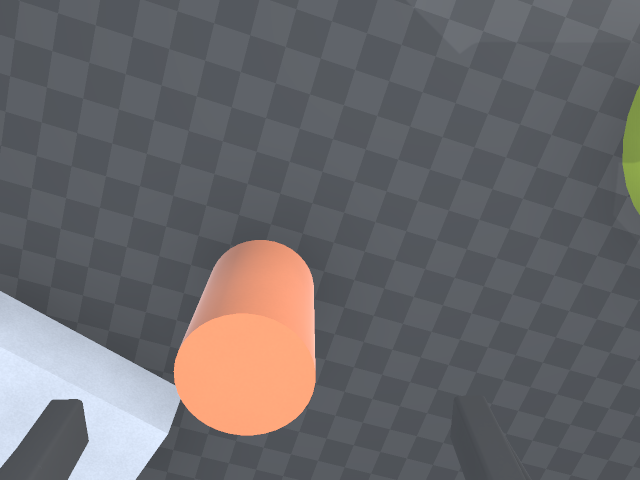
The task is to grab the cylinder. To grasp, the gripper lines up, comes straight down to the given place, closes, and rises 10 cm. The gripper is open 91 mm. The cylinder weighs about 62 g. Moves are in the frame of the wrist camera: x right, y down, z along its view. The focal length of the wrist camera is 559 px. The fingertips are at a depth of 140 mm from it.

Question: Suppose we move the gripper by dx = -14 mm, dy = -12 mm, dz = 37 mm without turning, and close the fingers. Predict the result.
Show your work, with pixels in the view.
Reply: Open fingertips: (92, 345) and (380, 343)
Their height above the table: 35 mm
Way in: clear.
The fingers overlap it by 23 mm from their tips.
Width at the pads: 38 mm
Once gripped, the pads press on it head-on.
Weight: about 62 g
Center of mass: (254, 326), 3 mm horizontally from the middle of where it's gripped
The pads can hold that.
Answer: It's held firmly, and lifts cleanly.

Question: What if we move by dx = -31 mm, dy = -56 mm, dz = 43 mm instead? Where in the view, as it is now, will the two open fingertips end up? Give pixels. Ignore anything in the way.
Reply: (45, 206) and (326, 205)

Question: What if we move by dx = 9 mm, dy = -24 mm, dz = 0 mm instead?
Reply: (121, 324) and (486, 322)
